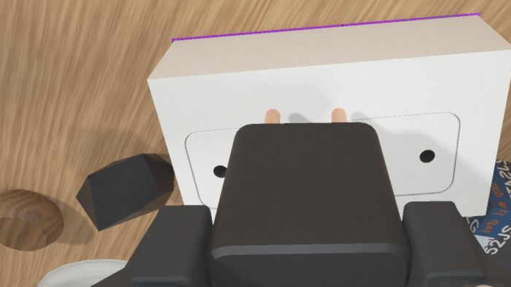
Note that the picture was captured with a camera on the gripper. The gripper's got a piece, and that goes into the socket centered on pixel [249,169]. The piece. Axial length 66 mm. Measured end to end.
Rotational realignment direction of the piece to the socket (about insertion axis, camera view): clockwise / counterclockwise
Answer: counterclockwise
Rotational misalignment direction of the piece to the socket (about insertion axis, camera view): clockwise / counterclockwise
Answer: clockwise
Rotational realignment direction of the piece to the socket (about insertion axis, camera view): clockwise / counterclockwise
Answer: counterclockwise
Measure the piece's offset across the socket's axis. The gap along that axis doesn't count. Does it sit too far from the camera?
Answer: No.
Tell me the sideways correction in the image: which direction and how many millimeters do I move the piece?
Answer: Left, 16 mm
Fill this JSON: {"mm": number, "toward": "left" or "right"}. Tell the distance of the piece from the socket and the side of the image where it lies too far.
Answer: {"mm": 16, "toward": "right"}
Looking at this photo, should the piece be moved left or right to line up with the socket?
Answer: It should be moved left.
